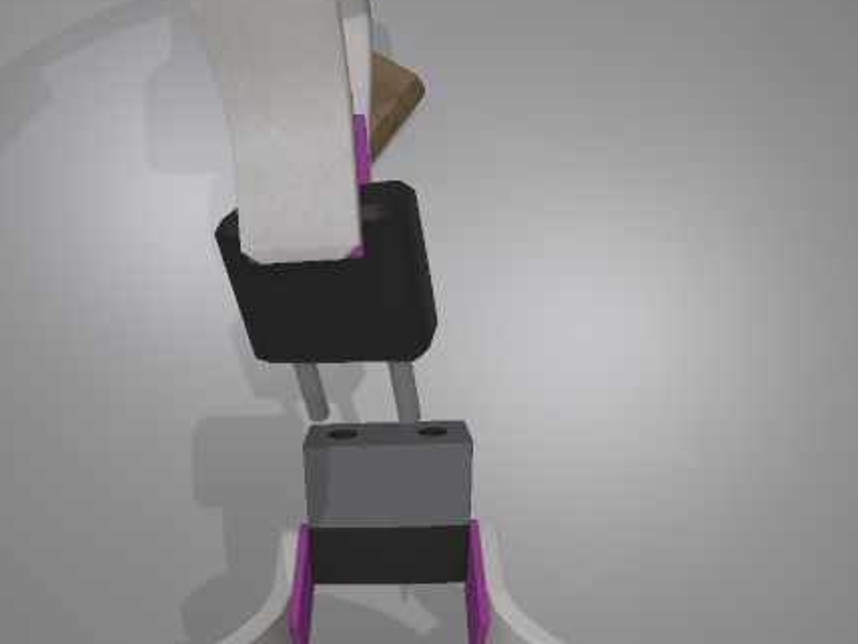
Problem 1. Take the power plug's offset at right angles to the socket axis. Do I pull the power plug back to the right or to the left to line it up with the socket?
right
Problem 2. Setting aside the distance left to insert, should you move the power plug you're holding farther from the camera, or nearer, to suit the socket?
Farther
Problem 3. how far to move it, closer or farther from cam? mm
farther, 5.8 mm
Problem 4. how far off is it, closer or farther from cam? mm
closer, 5.8 mm
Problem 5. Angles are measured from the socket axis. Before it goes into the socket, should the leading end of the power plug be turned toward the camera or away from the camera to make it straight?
toward
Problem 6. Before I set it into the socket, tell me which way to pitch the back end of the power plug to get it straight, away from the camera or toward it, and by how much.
Away from the camera by 20°
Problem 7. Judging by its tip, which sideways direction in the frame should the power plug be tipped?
Left
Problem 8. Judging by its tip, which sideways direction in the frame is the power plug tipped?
Right
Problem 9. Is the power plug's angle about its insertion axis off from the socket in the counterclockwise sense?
No.
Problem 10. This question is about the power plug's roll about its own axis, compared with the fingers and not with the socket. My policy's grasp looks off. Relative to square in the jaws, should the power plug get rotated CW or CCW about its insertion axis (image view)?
CCW
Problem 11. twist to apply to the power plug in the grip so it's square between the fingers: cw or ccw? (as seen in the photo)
ccw
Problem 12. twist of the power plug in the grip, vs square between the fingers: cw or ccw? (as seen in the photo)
cw
